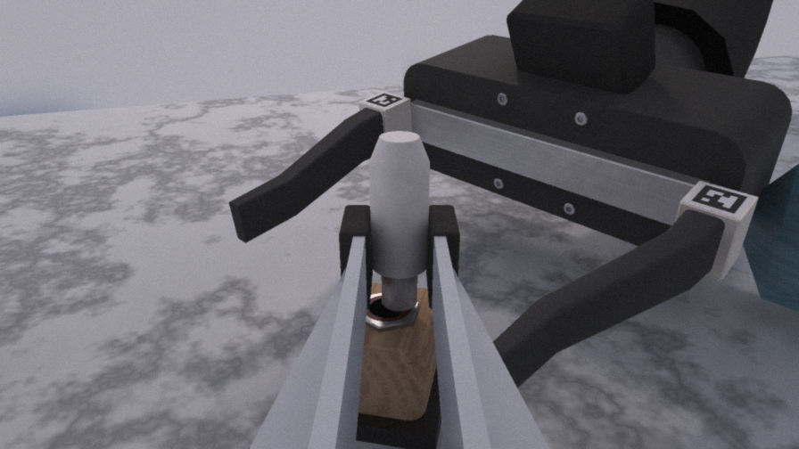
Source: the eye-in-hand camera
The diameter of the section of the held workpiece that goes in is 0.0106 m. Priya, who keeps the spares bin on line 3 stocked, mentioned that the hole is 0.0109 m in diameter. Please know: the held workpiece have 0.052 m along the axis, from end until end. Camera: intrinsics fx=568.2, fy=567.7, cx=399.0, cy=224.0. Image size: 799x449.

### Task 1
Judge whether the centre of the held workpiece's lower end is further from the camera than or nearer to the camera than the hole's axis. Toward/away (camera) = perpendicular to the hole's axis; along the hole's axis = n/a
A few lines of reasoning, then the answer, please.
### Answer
Tip at [399, 305], hole at [387, 307]
Gap along the axis ≈ 0.2 mm
Pushed straight in, it lands at [399, 305]
Its miss has a component of 1.8 px further from the camera
Scale that way ≈ 1.86 px/mm
Offset = 1.8 / 1.86 = 1.0 mm
Final answer: further
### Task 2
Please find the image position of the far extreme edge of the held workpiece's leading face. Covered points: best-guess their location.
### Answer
[399, 298]
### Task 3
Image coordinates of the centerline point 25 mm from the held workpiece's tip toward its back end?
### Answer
[399, 230]
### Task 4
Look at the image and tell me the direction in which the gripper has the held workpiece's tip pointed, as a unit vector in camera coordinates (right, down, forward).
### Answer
[0.00, 0.91, 0.42]
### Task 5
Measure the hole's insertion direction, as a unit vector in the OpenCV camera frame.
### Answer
[0.00, 0.91, 0.42]
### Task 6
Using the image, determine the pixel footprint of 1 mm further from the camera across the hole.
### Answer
1.9
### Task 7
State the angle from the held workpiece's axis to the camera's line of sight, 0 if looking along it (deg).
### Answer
57
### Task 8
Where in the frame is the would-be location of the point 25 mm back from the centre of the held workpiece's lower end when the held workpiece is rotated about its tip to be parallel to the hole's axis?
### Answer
[399, 230]
